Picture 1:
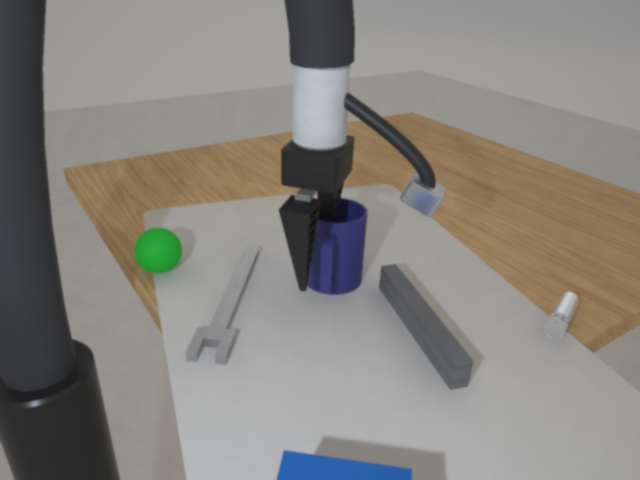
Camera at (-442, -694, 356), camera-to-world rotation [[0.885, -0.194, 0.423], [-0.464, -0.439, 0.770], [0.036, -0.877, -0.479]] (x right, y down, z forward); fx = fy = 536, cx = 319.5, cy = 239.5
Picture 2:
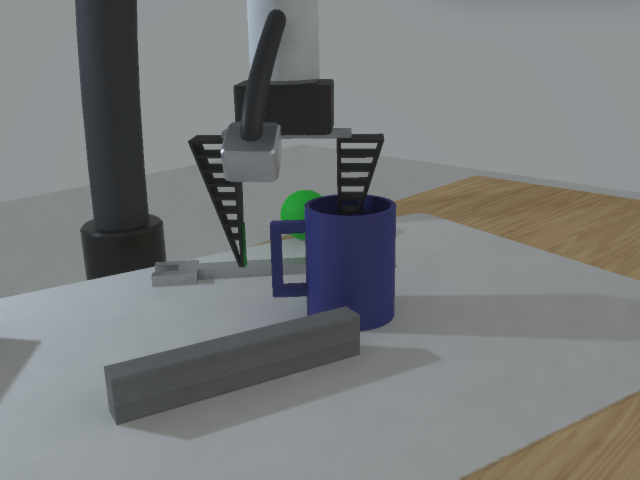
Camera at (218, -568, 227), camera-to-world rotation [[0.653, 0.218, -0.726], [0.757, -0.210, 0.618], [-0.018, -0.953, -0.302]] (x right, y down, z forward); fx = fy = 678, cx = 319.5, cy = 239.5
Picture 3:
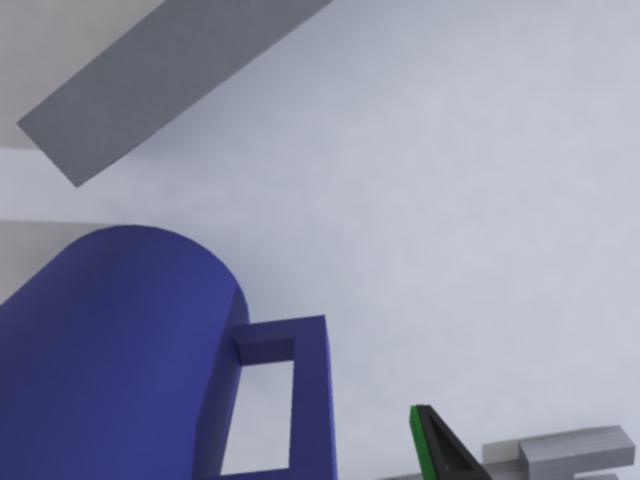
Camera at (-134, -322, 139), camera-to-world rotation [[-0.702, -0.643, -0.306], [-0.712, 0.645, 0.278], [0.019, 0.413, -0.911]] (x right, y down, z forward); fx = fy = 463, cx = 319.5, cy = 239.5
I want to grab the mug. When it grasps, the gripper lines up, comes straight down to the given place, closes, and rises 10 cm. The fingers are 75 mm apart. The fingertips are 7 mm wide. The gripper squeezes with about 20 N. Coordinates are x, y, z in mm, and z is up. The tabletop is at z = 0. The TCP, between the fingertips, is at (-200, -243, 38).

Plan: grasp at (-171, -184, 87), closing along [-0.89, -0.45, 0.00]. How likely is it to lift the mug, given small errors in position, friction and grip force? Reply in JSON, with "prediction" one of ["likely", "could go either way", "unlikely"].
{"prediction": "unlikely"}
